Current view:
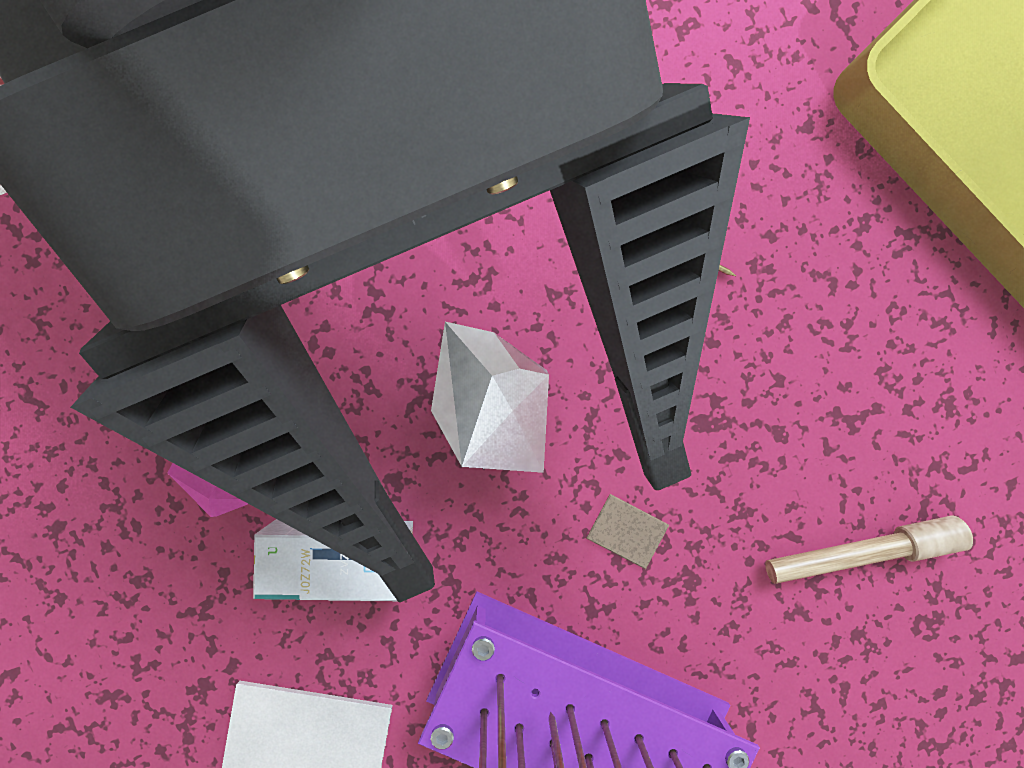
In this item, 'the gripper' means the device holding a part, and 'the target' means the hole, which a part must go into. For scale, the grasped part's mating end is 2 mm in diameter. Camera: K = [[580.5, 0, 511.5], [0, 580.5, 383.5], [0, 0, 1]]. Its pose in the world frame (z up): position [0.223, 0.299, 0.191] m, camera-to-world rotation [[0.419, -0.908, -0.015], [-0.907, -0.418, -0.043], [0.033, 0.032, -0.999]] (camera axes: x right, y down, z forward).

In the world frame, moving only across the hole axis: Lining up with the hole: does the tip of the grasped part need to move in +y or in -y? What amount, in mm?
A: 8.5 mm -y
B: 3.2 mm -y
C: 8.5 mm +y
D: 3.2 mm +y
D

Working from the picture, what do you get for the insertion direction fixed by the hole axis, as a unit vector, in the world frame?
[0.00, 0.00, -1.00]

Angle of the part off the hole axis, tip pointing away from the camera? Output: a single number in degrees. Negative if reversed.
0

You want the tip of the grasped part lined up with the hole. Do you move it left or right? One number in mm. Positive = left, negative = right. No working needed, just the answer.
3.6

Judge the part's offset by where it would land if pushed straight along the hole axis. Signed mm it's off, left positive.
-3.6 mm
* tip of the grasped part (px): [550, 712]
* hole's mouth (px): [535, 693]
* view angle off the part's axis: 32 degrees
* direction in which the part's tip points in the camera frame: [-0.04, -0.03, 1.00]
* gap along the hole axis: 9.4 mm
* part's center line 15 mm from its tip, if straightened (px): [556, 747]
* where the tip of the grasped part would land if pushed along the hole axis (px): [547, 693]
